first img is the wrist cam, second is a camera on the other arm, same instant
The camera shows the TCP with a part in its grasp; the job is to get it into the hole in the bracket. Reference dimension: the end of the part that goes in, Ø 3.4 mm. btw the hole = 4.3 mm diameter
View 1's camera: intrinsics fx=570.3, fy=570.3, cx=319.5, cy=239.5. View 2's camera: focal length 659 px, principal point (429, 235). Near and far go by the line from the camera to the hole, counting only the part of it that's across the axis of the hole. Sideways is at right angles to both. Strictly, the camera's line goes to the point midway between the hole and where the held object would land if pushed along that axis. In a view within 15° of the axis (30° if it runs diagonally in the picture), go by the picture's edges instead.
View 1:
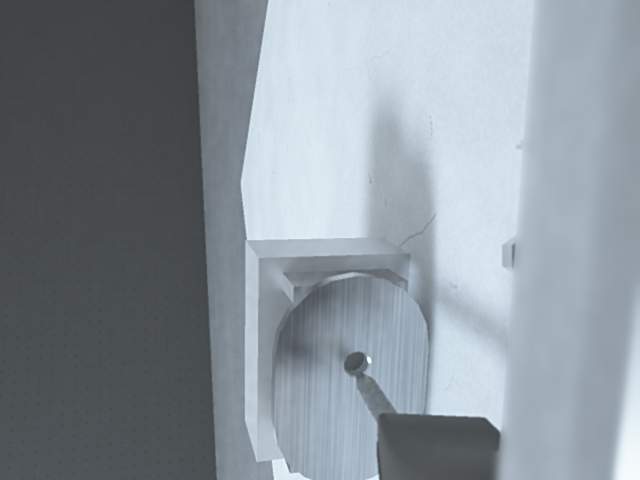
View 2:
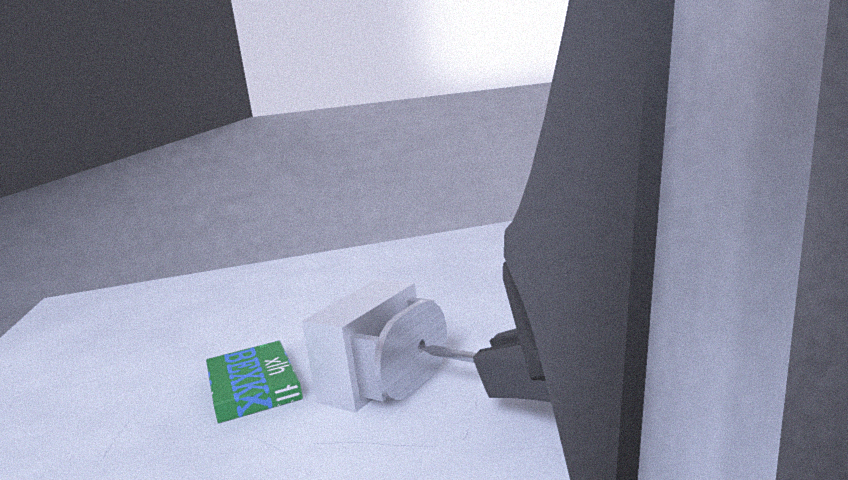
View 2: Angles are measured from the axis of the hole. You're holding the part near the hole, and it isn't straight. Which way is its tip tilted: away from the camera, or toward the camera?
away
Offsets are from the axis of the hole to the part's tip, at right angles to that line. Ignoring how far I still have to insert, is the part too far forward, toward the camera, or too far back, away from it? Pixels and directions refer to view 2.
It's too far forward.
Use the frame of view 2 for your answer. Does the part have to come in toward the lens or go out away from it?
out
